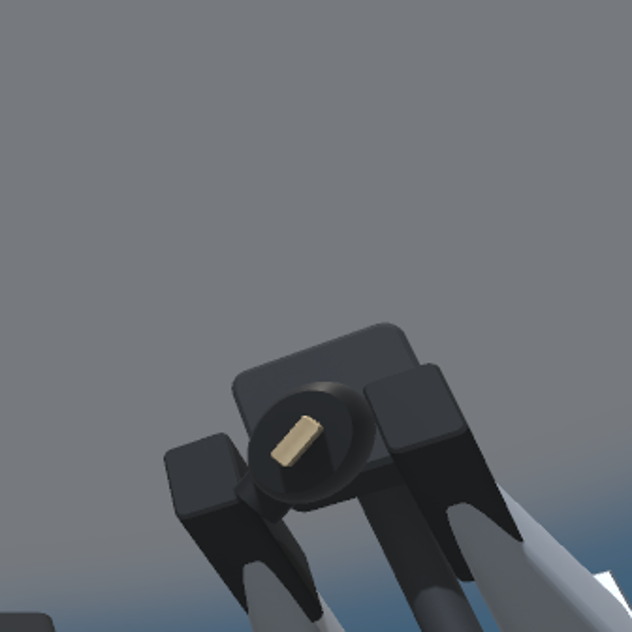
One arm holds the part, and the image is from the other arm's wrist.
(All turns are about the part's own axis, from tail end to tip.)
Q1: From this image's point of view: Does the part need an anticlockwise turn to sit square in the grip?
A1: no

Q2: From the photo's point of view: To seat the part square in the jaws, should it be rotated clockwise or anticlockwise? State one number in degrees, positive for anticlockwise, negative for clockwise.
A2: -30

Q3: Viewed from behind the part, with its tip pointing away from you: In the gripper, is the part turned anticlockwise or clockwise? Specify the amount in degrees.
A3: 30 degrees clockwise
